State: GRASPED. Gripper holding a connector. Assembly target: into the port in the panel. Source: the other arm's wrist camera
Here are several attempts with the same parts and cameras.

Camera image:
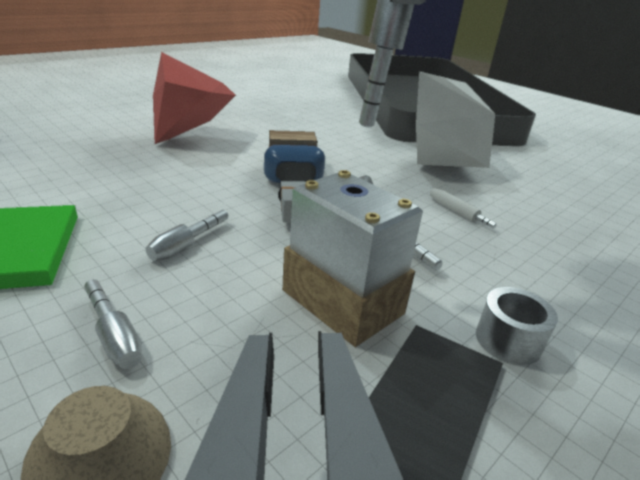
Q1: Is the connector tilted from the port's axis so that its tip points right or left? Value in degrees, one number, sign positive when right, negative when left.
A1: -6
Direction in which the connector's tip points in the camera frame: [-0.18, 0.85, 0.50]

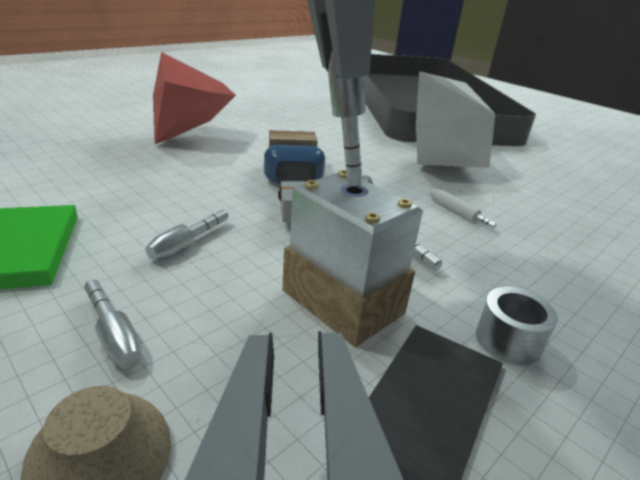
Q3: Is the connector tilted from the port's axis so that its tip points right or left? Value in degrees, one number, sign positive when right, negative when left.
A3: 11
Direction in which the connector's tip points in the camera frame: [0.12, 0.85, 0.52]

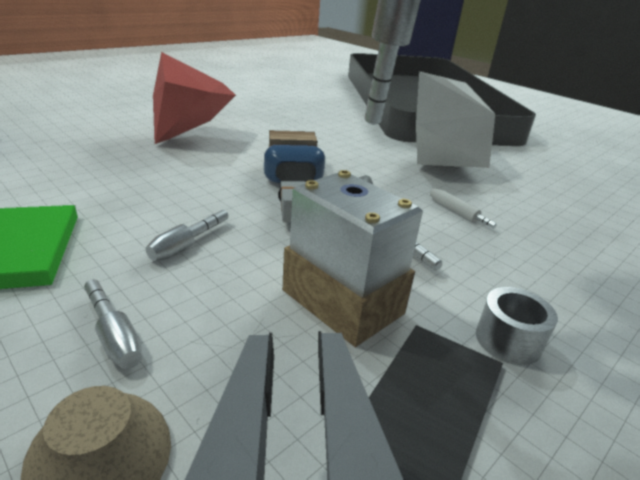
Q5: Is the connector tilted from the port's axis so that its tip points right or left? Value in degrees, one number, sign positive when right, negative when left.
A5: -4
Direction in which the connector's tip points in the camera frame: [-0.12, 0.73, 0.67]

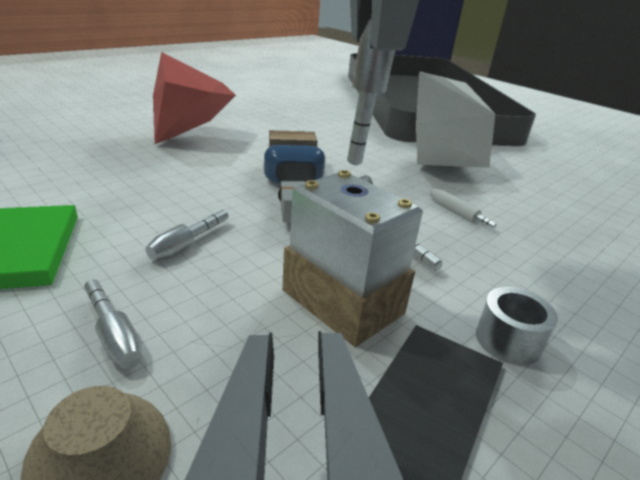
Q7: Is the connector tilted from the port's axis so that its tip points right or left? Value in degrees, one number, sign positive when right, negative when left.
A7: -4
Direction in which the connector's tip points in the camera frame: [-0.13, 0.81, 0.57]

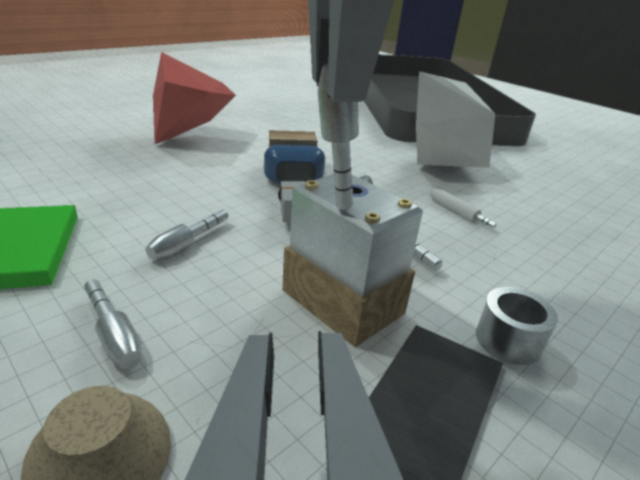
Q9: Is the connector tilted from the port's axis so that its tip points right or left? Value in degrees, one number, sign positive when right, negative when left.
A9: 8
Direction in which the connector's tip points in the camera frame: [0.09, 0.76, 0.64]

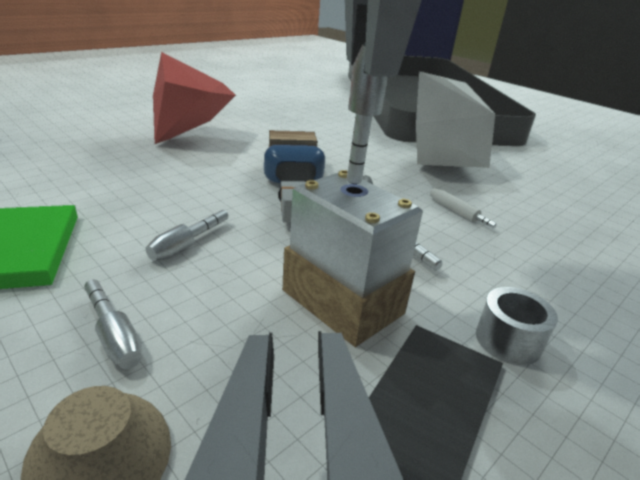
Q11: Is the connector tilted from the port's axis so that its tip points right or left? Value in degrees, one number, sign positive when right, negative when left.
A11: -1
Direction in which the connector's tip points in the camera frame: [-0.09, 0.81, 0.57]

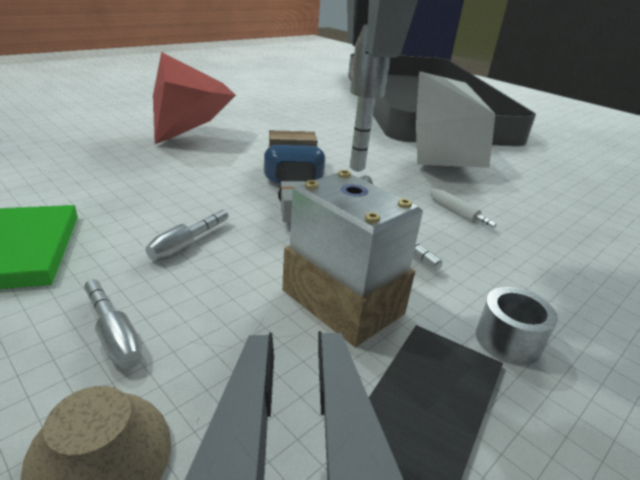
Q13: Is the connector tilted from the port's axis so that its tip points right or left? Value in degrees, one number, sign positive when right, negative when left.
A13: 0
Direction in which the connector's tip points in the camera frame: [-0.07, 0.84, 0.54]
